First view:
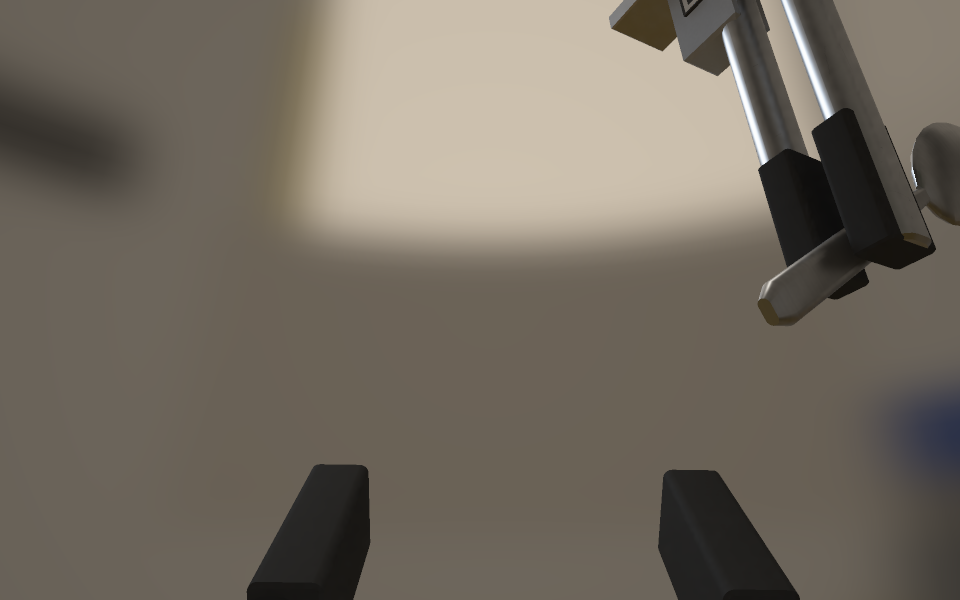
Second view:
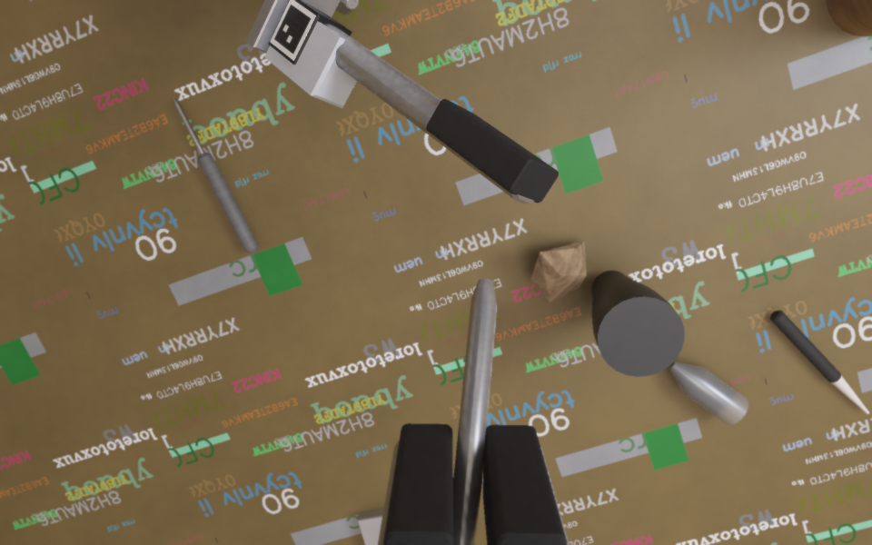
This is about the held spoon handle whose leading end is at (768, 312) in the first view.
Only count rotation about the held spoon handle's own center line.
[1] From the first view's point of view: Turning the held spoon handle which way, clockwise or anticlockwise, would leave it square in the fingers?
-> anticlockwise
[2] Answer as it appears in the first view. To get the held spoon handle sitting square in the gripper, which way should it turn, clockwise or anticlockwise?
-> anticlockwise
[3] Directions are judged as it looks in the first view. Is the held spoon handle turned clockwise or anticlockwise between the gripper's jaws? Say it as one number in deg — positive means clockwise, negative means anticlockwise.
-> 7
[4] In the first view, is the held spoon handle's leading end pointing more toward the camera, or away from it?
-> toward
